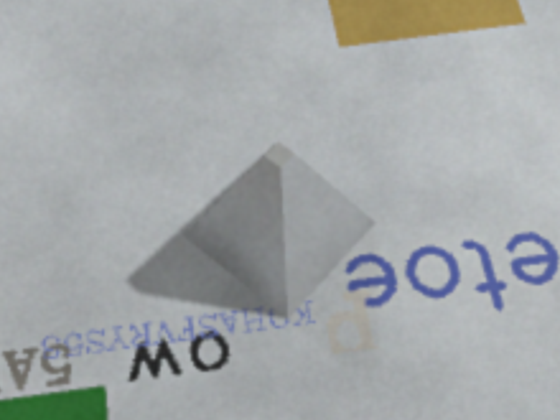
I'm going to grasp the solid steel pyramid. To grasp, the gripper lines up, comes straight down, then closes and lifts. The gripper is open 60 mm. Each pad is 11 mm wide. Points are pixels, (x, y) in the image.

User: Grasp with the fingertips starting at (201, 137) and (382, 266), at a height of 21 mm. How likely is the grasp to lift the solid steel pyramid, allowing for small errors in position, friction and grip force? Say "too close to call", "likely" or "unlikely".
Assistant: likely
